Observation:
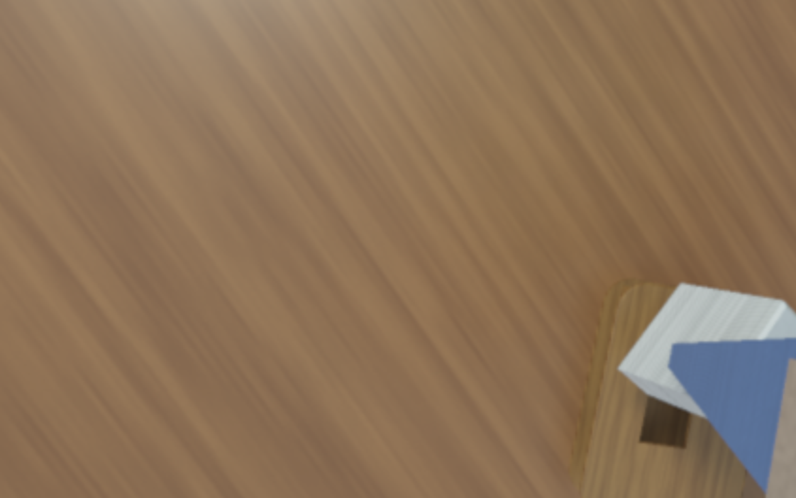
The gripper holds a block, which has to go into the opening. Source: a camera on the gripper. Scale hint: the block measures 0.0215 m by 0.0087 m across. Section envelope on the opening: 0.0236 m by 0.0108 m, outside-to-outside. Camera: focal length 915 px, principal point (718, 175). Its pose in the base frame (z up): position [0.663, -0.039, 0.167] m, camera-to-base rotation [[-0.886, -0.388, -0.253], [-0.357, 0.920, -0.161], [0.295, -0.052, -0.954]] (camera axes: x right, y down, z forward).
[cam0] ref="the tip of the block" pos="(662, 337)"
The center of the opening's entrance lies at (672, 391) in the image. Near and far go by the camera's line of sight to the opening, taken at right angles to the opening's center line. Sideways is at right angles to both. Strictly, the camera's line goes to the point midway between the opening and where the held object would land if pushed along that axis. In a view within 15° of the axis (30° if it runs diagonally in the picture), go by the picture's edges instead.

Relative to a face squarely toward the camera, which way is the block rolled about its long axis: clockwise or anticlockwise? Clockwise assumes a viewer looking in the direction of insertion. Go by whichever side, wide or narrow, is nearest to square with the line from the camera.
clockwise
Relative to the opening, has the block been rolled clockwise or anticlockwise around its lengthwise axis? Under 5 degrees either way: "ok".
clockwise
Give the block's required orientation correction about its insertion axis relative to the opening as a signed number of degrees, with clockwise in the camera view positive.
-29°
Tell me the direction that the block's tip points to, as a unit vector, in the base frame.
[0.23, 0.06, -0.97]
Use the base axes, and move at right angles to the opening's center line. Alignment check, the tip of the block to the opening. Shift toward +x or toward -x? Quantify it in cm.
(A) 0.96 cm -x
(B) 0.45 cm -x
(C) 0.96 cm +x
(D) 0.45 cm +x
A
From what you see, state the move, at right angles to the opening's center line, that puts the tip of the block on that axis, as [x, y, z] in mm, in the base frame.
[-9.6, 10.3, 0.0]
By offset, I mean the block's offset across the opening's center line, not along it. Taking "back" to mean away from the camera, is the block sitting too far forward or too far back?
too far forward
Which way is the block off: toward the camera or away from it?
Toward the camera, 11.2 mm.
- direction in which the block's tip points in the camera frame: [-0.52, 0.02, 0.86]
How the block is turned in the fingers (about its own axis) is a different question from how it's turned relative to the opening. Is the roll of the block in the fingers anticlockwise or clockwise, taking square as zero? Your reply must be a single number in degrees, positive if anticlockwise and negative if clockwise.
-29
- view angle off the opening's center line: 17 degrees
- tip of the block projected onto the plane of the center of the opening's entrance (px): (650, 331)
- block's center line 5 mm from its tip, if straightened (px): (668, 340)
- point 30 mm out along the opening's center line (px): (712, 419)
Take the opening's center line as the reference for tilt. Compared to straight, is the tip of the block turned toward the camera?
Yes
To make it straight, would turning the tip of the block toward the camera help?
No
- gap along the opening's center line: 1.10 cm
